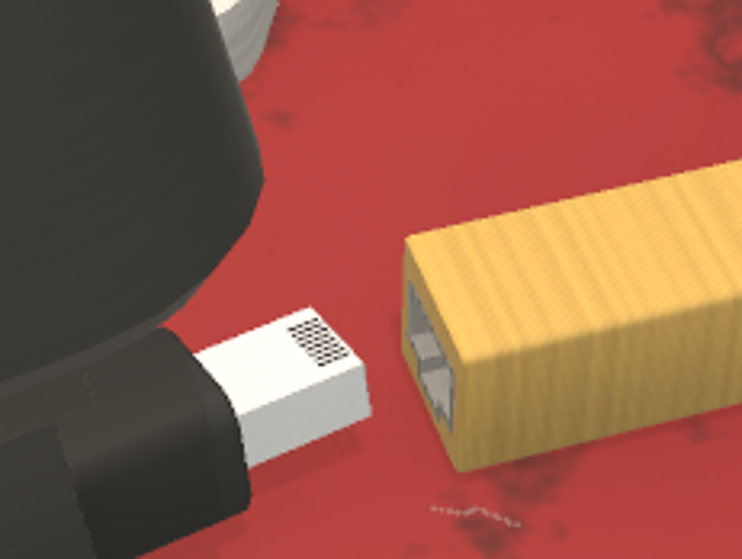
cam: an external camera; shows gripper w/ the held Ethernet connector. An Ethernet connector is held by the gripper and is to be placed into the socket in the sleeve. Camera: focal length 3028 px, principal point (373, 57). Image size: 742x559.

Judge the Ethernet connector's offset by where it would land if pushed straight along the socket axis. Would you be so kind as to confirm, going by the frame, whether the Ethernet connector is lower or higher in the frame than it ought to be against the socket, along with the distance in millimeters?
Higher, 1.6 mm

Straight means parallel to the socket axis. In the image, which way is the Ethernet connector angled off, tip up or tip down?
Tip up

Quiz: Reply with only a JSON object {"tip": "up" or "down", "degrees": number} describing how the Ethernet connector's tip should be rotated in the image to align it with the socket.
{"tip": "down", "degrees": 9}

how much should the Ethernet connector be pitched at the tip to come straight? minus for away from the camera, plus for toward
+6°

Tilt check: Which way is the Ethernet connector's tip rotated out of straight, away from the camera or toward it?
The tip is rotated 6° away from the camera.

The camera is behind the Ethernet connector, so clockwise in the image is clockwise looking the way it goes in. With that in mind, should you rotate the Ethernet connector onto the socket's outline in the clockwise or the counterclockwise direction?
Rotate it in the clockwise direction.

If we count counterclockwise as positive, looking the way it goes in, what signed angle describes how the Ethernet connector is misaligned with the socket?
13°

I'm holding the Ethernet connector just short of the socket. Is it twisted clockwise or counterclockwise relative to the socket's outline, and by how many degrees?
Counterclockwise, 13 degrees.
